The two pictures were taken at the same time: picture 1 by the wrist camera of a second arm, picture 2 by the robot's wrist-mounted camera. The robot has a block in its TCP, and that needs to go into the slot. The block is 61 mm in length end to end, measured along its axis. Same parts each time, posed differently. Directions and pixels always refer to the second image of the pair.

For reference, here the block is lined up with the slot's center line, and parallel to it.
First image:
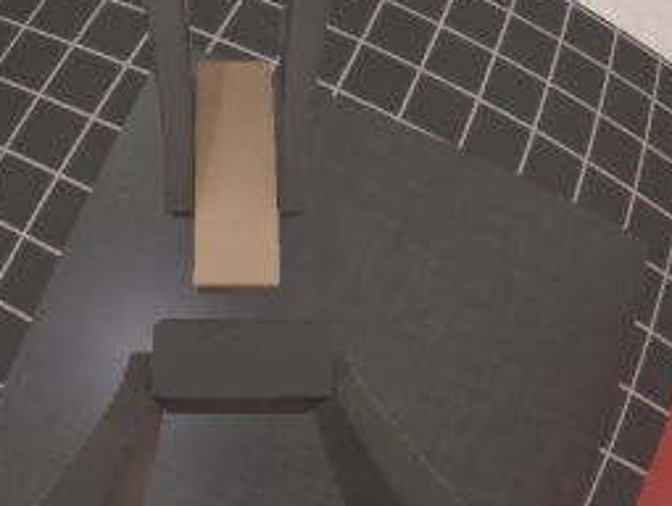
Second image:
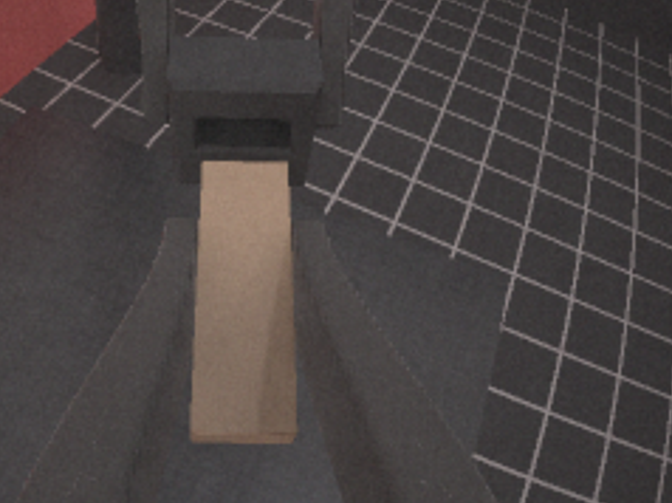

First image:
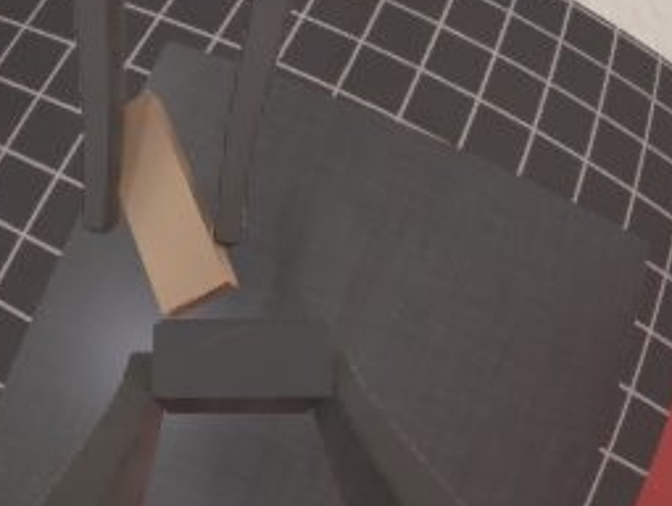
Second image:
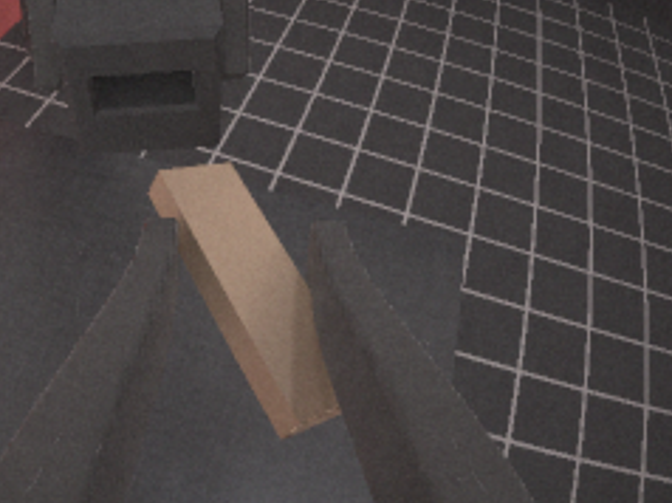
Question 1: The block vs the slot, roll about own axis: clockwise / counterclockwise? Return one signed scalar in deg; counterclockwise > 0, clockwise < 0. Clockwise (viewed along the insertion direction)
-23.6
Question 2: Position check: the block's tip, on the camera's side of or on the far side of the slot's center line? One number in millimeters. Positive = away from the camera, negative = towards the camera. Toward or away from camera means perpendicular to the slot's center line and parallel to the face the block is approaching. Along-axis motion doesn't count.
15.2
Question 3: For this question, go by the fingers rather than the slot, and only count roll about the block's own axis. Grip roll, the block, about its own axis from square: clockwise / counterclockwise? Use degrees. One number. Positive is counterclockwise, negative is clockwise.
-24.0
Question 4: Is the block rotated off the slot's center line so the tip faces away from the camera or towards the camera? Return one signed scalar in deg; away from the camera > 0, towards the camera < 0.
-1.1
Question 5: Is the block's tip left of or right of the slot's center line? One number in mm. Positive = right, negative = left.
8.8
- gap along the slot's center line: 12.1 mm

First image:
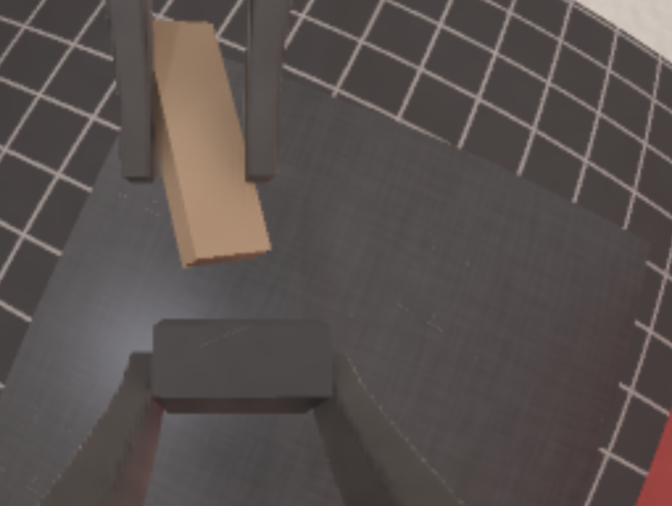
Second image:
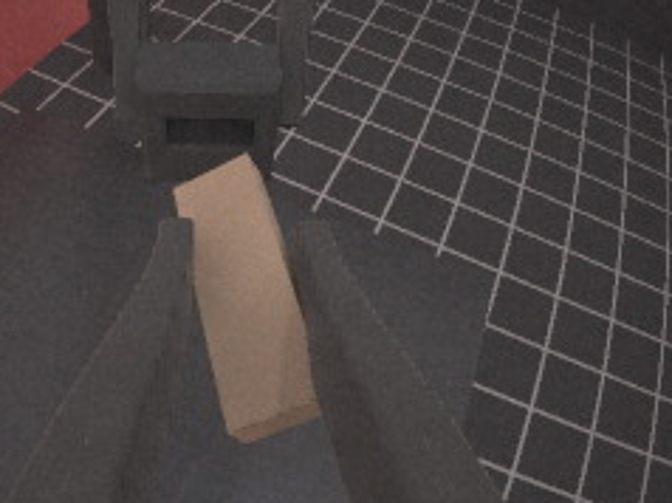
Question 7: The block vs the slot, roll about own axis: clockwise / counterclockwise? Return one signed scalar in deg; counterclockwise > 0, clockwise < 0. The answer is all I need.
25.7
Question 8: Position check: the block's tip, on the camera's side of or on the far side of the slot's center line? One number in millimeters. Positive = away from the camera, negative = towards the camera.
-3.8
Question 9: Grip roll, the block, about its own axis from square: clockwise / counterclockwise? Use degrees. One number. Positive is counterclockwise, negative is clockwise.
26.7
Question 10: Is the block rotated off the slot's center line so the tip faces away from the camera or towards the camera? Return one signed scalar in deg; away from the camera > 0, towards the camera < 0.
9.2
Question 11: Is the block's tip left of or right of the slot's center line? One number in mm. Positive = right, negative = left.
2.0
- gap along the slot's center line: 16.6 mm

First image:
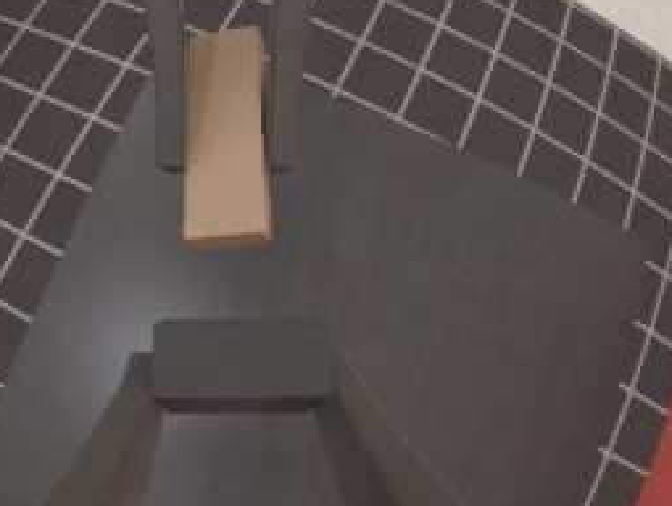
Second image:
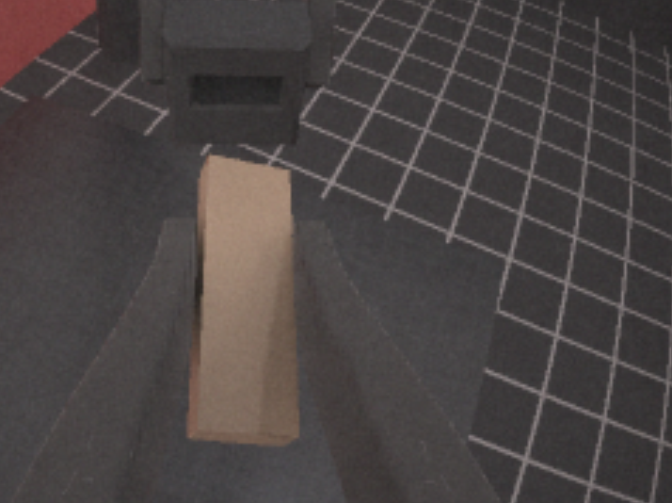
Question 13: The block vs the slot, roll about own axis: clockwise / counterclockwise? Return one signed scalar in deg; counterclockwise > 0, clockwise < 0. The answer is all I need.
-15.5
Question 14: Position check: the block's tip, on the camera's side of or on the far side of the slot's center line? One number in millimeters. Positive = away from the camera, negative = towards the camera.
1.7
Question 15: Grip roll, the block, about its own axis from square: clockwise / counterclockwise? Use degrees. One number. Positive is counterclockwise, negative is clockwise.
-15.5
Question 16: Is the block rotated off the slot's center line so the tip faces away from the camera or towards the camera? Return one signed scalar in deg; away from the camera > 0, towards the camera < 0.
0.0
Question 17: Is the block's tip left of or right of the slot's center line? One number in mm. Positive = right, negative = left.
1.8
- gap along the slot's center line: 23.0 mm

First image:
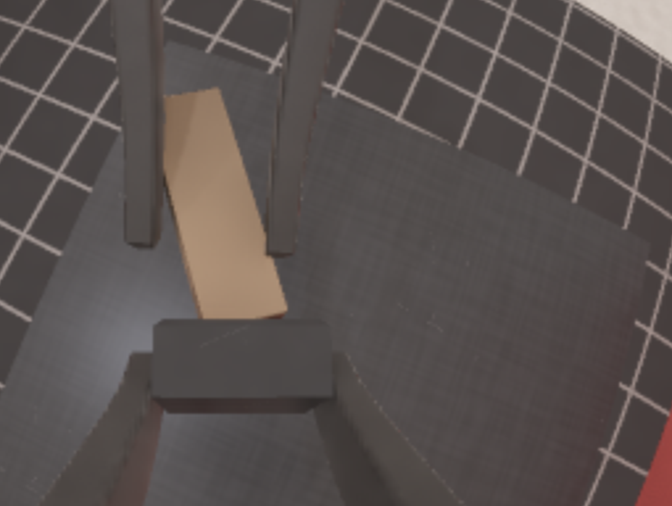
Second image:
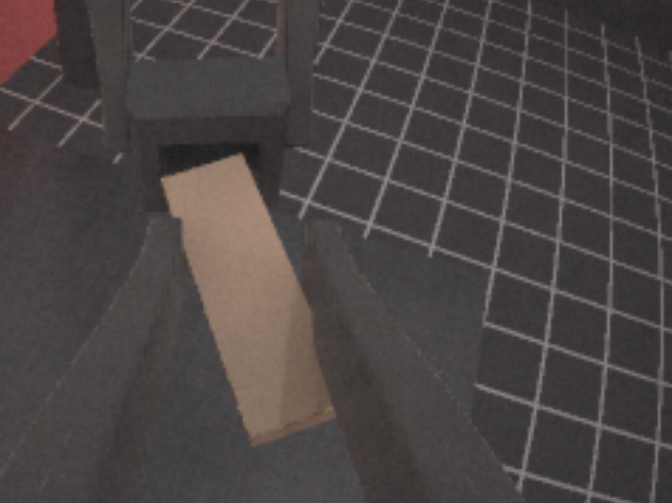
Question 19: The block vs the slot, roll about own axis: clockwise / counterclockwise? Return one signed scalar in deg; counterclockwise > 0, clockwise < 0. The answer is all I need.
6.3
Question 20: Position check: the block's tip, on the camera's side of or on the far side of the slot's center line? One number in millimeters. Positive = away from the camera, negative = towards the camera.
1.7
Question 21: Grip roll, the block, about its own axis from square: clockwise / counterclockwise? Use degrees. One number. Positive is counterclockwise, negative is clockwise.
6.5
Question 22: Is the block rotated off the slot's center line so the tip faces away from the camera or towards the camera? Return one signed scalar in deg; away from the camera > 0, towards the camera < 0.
0.9
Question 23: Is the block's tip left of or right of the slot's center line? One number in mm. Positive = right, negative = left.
-2.0
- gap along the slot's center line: 2.6 mm

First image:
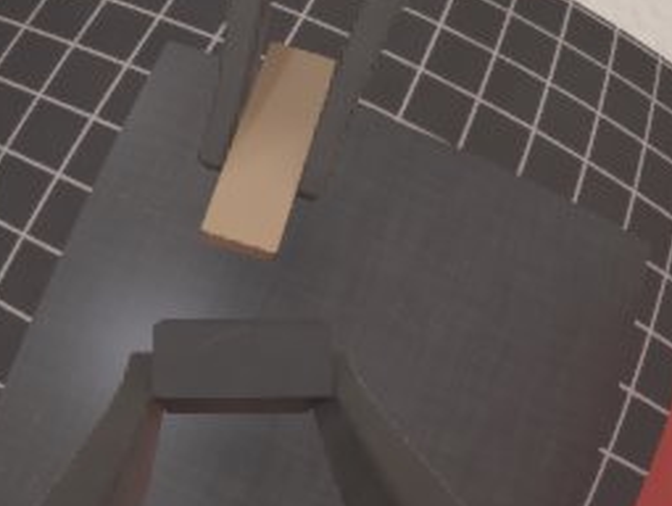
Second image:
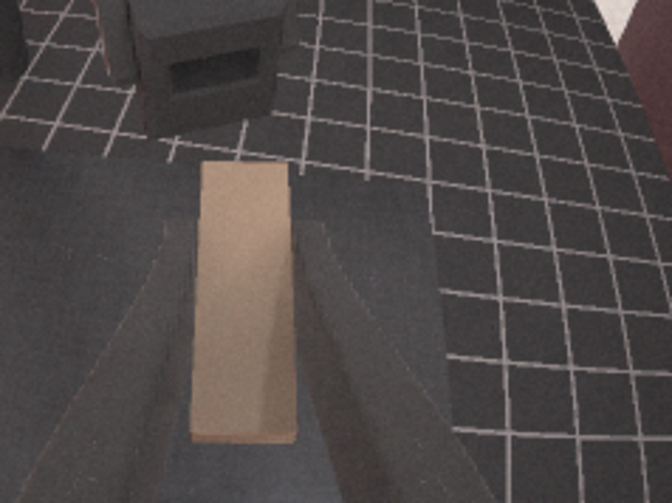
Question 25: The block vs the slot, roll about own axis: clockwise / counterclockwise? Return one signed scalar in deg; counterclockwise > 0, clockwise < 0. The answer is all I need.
0.7
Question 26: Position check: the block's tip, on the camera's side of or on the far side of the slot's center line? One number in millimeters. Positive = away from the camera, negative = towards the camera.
7.6
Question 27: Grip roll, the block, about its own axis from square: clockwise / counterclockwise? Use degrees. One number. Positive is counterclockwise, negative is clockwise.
0.0
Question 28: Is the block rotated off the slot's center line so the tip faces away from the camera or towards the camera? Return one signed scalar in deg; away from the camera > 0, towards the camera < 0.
6.2
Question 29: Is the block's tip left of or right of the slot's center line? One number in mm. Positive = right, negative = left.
-2.8
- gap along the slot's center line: 23.9 mm
